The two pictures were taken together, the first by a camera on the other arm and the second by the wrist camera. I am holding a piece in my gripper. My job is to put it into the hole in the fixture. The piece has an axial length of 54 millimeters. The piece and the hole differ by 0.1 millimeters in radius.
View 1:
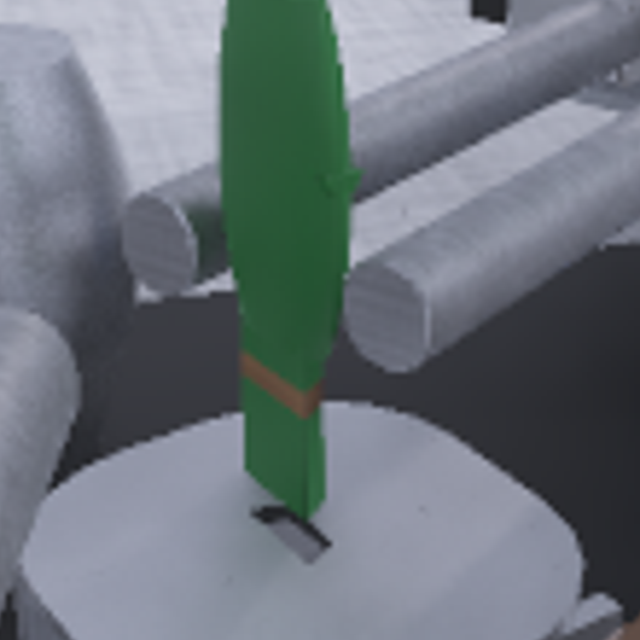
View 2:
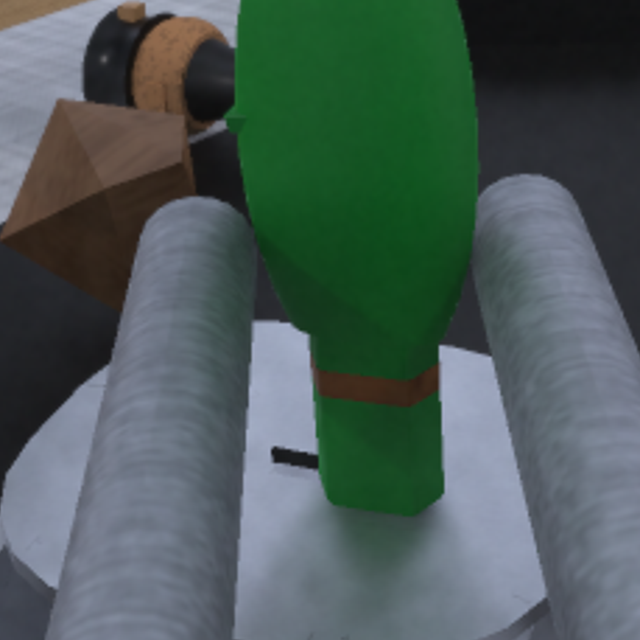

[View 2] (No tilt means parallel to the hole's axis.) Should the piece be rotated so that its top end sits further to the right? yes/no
yes
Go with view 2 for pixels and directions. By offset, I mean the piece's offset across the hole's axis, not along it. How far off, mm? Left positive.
-4.8 mm
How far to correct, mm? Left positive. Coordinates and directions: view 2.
4.8 mm
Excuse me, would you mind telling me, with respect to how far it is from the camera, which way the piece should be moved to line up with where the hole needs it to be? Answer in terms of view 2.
Farther from the camera
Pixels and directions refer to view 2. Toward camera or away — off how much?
5.0 mm toward the camera.
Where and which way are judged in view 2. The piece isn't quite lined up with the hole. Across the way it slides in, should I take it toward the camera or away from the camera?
away
